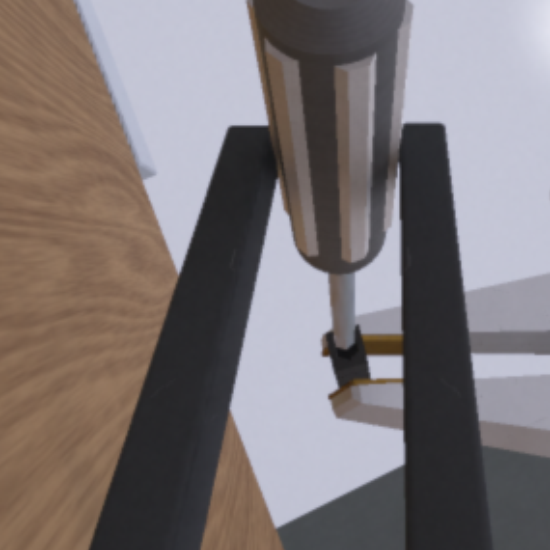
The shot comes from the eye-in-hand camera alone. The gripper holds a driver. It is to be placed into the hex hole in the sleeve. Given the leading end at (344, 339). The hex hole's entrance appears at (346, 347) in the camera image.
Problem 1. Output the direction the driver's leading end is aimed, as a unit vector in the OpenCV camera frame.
[-0.01, 0.53, 0.85]
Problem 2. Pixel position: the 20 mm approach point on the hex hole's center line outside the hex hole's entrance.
(341, 325)
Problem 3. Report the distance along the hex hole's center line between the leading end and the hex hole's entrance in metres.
Unclear from nearly end-on: roughly 0.003 to 0.026 m. A side view would settle it.
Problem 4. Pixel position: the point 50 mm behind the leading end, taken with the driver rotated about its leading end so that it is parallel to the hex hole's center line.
(326, 266)
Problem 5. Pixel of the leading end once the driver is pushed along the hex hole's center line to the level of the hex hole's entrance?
(348, 358)
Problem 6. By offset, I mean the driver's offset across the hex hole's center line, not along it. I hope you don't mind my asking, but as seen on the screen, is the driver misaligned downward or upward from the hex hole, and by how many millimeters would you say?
Downward, 2 mm
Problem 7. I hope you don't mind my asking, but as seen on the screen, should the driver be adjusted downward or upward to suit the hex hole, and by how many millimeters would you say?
Upward, 2 mm
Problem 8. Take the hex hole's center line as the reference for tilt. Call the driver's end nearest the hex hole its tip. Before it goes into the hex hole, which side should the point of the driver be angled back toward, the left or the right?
It should be angled back toward the right.
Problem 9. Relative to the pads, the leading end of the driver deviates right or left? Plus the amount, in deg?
Left, 3°
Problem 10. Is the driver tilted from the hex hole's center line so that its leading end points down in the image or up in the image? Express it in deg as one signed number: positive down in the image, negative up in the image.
1
